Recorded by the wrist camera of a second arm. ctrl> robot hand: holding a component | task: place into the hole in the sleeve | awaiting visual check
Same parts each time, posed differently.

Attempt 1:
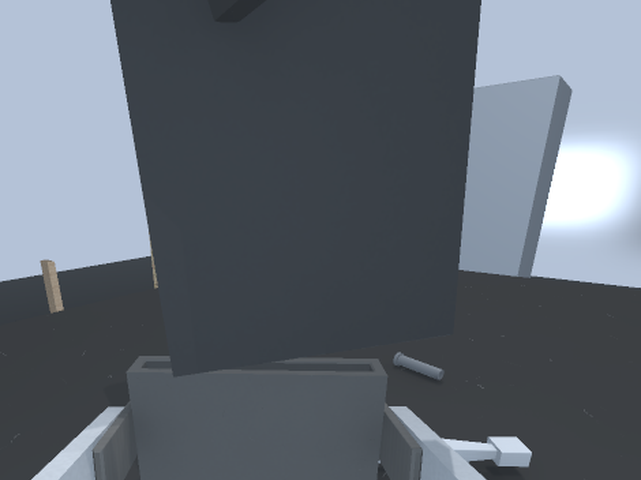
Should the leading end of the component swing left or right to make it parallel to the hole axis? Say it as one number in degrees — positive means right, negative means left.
-4

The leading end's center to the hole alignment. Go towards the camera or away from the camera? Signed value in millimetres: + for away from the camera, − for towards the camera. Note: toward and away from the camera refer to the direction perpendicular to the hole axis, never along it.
13.7

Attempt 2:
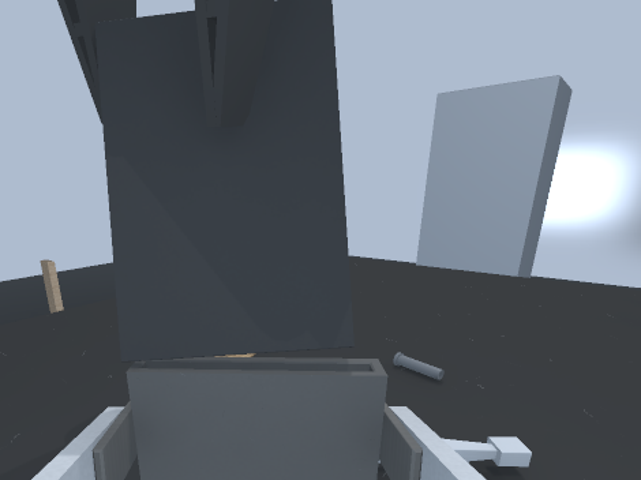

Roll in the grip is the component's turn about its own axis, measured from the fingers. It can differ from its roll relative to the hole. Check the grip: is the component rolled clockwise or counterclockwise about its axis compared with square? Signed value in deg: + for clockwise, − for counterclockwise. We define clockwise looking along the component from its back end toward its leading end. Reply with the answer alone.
-28

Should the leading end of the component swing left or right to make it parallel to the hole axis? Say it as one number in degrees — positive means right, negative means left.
-3

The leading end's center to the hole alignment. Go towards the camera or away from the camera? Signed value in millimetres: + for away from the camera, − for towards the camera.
-0.3

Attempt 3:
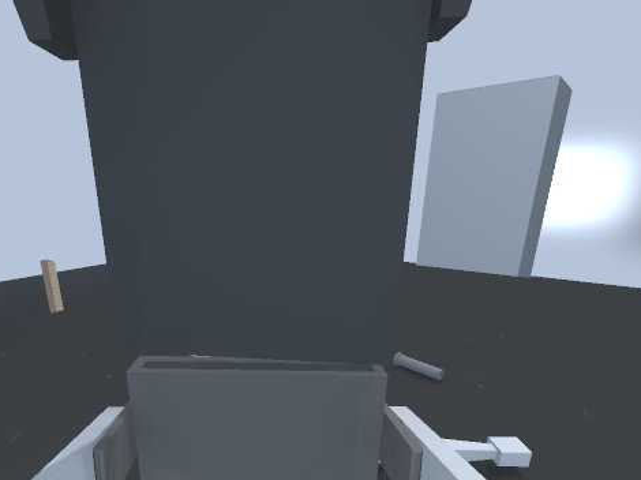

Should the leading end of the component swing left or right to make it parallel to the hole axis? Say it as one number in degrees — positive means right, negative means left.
0

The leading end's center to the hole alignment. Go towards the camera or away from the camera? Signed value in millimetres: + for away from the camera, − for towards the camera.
11.7

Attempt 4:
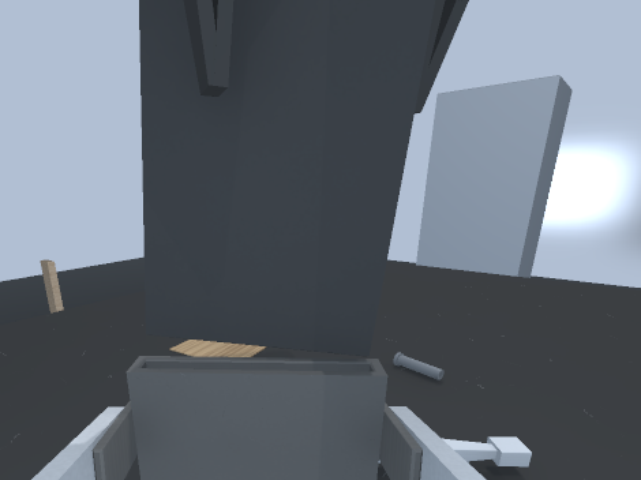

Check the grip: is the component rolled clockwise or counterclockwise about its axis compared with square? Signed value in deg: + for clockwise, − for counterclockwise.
20

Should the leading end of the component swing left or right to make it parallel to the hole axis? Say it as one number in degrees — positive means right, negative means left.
5

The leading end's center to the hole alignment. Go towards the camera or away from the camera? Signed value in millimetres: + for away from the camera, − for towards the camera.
-4.5

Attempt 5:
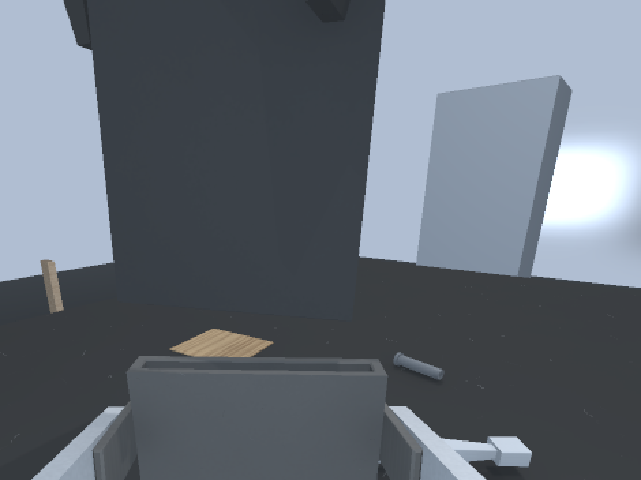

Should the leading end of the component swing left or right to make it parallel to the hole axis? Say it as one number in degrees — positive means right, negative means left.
2

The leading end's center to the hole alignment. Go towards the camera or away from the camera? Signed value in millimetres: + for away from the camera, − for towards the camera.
-0.6

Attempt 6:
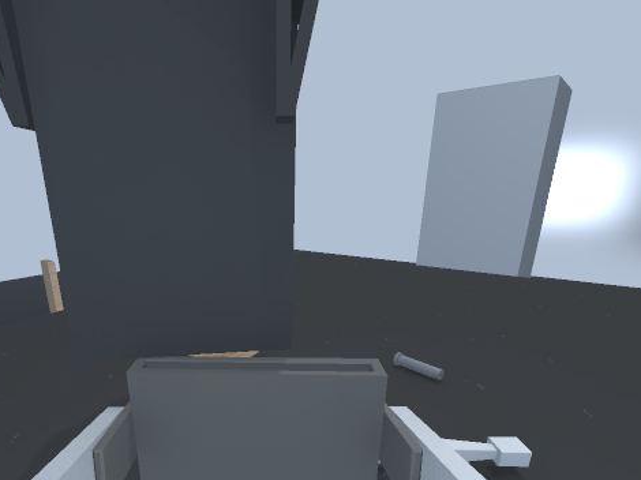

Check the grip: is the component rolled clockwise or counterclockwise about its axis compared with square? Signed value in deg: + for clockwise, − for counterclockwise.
-10

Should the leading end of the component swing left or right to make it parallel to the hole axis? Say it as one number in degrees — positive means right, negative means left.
0

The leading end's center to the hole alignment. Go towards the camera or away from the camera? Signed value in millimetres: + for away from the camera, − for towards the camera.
-9.0

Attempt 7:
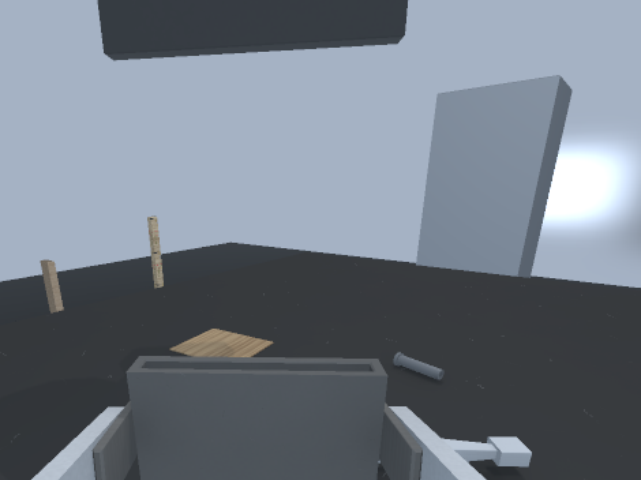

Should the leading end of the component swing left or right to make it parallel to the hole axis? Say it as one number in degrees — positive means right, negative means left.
0

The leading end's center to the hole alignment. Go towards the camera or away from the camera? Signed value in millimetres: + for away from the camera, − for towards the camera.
0.0

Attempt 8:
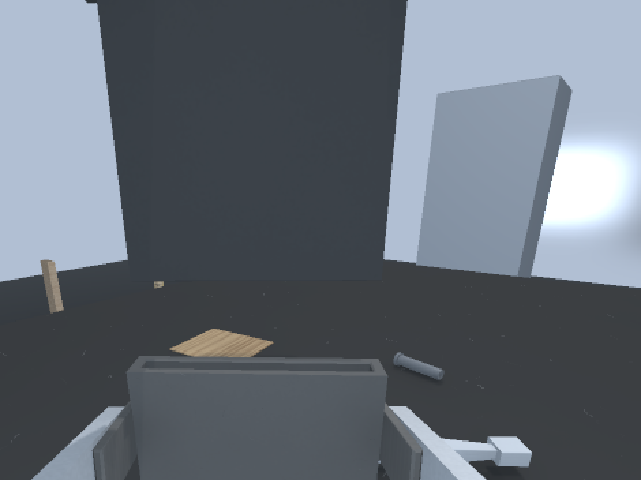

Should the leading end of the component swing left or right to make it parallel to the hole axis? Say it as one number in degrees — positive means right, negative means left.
0

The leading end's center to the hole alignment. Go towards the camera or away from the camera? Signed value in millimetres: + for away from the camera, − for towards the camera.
0.0
